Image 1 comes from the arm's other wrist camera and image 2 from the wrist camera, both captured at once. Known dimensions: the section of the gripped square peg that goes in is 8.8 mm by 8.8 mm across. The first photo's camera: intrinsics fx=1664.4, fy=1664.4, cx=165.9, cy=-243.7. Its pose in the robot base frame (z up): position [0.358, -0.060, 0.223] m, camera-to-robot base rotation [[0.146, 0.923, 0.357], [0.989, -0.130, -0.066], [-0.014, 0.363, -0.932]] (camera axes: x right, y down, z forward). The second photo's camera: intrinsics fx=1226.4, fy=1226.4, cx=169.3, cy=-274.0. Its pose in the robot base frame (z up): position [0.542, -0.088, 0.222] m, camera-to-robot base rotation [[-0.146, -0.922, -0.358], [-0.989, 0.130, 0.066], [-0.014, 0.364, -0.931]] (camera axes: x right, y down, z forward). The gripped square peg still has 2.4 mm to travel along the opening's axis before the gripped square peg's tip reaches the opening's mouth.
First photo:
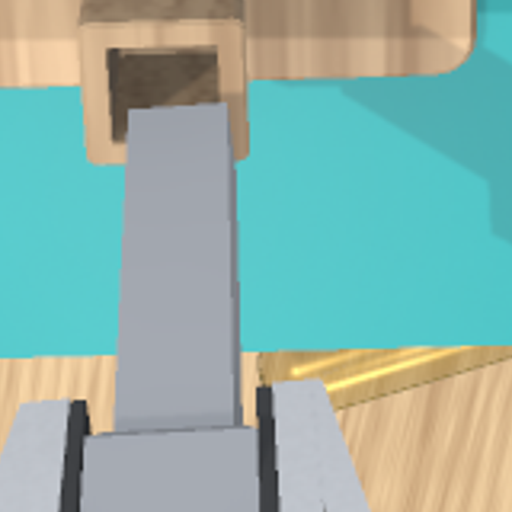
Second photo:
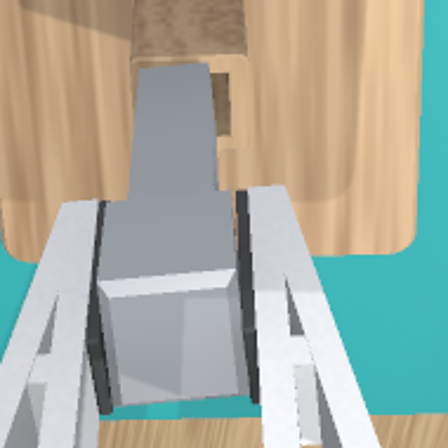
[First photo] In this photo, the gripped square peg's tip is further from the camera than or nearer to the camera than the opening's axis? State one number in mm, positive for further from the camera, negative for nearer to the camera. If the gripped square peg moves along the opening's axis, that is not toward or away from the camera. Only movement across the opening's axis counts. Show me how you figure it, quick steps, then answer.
The first photo: tip at (183, 141), opening at (164, 95)
The second photo: tip at (177, 98), opening at (190, 106)
Let g be the gap along the axis, d the offset away from the first photo's camera, and s the offset to the right in the first photo
s ≈ 1.7 mm
In the first photo it looks 4.0 mm out along the axis: 0.54 g + 0.84 d - 0.01 s = 4.0
In the second photo it looks -1.0 mm out along the axis: 0.62 g - 0.78 d - 0.02 s = -1.0
Solving: g = 2.5 mm, d = 3.2 mm
So: 3.2

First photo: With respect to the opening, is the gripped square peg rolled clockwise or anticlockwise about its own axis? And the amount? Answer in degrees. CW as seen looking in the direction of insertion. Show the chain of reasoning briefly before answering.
Across its tip, its midline runs from (134, 144) to (231, 137)
Matched to the opening, that would run from (134, 142) to (231, 139)
So it's rolled about 4° anticlockwise
So: Anticlockwise, 4 degrees

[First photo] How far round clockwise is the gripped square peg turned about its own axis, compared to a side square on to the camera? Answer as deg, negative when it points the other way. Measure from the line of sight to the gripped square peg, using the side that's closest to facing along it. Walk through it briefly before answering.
Across its tip, its midline runs from (134, 144) to (231, 137)
Square to the camera, that would run from (134, 140) to (231, 141)
So it's rolled about 7° anticlockwise
So: -7

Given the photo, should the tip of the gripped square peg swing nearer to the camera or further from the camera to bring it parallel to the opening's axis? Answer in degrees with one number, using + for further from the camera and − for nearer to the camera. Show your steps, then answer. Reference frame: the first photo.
If it were straight, the gripped square peg would be seen about 34° from end-on
It's seen about 47° from end-on
Its rear end leans 47 - 34 = 13° further from the camera, so its tip points nearer to the camera
So: 13
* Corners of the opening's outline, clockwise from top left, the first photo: (106, 49), (217, 46), (221, 140), (112, 143)
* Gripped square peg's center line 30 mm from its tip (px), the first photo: (180, 440)
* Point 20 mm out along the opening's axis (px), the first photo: (160, 235)
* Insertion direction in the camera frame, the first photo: [0.01, -0.36, 0.93]
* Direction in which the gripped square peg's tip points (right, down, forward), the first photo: [0.02, -0.55, 0.83]
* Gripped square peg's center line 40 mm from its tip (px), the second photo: (174, 293)
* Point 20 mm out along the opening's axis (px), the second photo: (191, 221)
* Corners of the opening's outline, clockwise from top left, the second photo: (150, 75), (228, 73), (230, 136), (154, 138)
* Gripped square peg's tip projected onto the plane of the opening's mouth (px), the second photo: (177, 85)
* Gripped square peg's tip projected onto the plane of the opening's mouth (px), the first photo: (183, 125)

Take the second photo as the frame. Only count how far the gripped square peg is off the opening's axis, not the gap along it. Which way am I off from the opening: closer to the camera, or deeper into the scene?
Closer to the camera.
